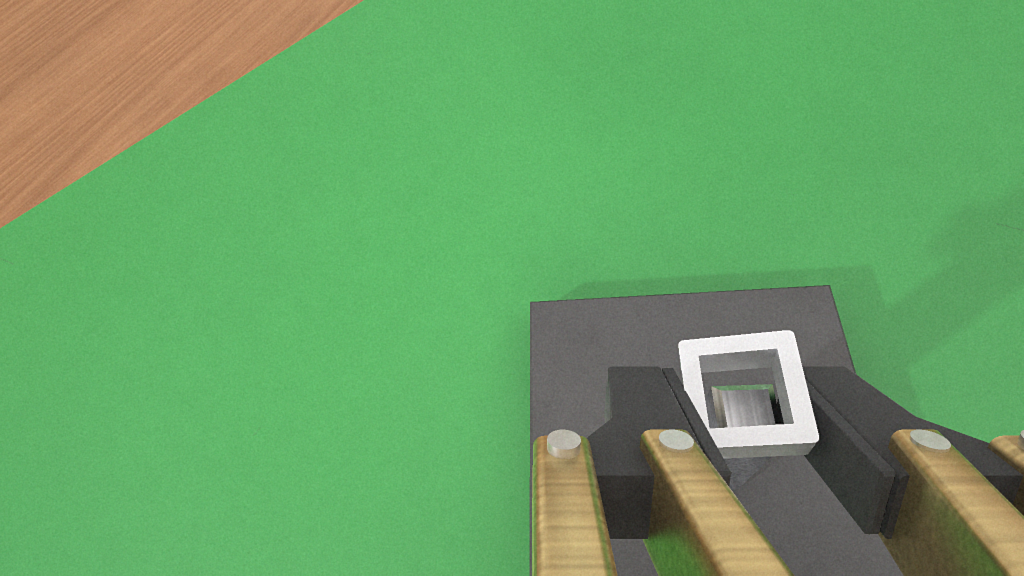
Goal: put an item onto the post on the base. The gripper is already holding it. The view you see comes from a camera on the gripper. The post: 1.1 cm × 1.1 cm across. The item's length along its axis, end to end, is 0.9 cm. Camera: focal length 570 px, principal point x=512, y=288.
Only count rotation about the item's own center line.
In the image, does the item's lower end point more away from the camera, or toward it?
Away
